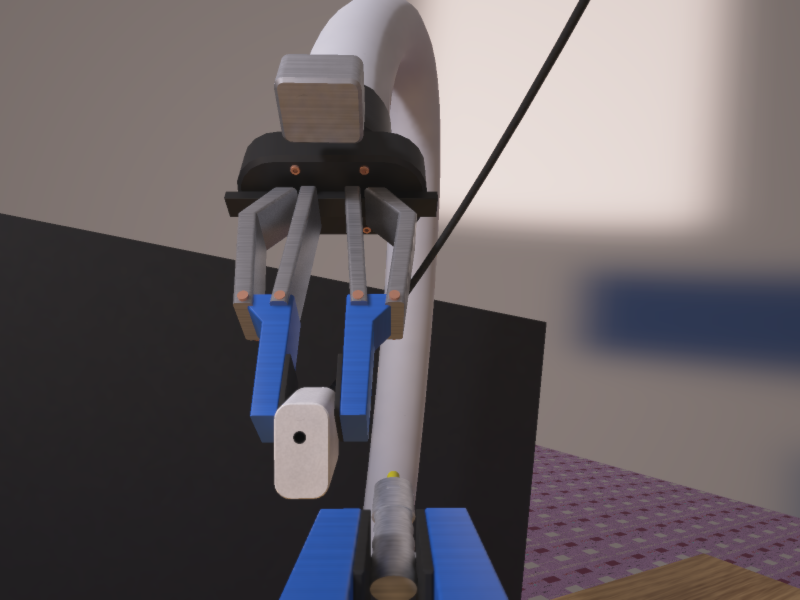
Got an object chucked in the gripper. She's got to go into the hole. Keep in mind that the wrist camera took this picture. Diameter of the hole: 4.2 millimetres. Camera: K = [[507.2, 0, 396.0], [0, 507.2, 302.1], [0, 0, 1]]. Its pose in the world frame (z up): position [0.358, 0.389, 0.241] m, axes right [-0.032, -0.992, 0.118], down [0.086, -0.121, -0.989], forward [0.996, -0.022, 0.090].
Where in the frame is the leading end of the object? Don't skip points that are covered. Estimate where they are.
[393, 475]
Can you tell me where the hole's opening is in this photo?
[299, 437]
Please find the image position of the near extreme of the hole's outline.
[301, 431]
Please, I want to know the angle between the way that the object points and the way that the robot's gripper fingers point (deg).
1°
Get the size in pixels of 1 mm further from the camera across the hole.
3.1
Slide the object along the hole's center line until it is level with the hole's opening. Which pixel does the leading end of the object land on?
[393, 473]
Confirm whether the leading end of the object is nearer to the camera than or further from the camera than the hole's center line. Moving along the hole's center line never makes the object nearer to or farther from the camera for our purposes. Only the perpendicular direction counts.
further
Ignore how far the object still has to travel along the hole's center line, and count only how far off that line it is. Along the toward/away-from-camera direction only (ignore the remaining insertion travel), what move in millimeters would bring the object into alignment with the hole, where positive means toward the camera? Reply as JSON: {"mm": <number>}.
{"mm": 3.9}
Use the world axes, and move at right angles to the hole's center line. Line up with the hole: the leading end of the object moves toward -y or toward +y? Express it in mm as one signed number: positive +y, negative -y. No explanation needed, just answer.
31.4
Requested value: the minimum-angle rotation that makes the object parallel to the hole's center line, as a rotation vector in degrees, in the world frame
[0, 2, 1]
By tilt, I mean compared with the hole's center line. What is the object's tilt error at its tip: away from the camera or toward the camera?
The tip is off by 2° toward the camera.
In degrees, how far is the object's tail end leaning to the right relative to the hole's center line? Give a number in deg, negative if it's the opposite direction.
0
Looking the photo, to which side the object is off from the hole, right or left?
Right
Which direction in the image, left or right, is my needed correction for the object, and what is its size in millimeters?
Left, 32.2 mm
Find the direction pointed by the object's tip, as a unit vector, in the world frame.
[0.99, -0.01, 0.12]
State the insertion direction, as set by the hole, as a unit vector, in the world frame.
[1.00, 0.00, 0.08]
